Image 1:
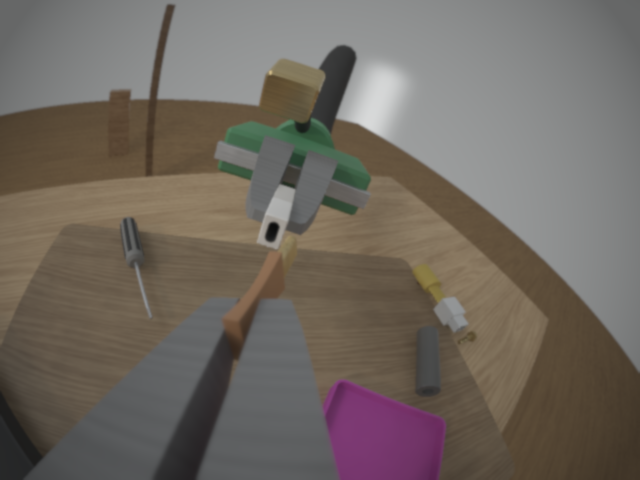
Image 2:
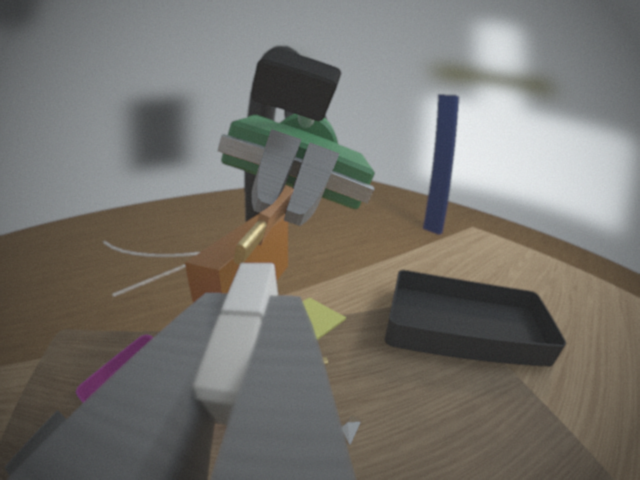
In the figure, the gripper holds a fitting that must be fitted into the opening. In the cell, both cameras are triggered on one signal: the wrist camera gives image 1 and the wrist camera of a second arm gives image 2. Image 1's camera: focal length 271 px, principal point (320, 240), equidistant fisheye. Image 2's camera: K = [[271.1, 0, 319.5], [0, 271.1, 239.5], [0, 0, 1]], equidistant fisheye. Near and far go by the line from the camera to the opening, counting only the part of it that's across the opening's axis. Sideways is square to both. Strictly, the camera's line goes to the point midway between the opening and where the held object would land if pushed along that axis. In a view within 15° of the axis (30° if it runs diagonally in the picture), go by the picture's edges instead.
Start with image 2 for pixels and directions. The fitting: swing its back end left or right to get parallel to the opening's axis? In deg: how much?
left, 10 deg

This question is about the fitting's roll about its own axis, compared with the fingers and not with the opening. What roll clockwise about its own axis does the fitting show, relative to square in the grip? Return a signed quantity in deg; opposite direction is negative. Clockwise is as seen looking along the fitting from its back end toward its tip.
0

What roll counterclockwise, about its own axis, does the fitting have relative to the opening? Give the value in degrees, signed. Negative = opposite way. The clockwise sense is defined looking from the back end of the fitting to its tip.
21

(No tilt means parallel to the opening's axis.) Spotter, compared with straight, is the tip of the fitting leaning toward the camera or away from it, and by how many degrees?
Away from the camera, 5°

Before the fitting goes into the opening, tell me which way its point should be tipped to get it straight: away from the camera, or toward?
Toward

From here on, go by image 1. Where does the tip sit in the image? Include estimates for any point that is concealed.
(292, 246)

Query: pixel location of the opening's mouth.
(272, 232)

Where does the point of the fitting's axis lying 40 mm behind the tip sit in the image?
(243, 328)

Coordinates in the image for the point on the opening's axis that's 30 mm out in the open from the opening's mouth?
(255, 283)

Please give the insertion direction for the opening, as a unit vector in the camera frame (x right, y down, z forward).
[0.00, -0.48, 0.88]

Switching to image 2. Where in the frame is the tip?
(239, 255)

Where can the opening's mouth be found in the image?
(260, 283)

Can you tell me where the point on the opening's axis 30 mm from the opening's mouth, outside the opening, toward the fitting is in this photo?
(276, 230)

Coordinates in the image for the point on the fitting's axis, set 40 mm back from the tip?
(282, 203)

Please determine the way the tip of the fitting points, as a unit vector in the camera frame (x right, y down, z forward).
[-0.19, 0.48, -0.86]

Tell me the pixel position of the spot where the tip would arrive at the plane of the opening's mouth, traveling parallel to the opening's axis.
(230, 274)

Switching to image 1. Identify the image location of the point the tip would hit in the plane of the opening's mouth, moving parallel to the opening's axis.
(294, 233)
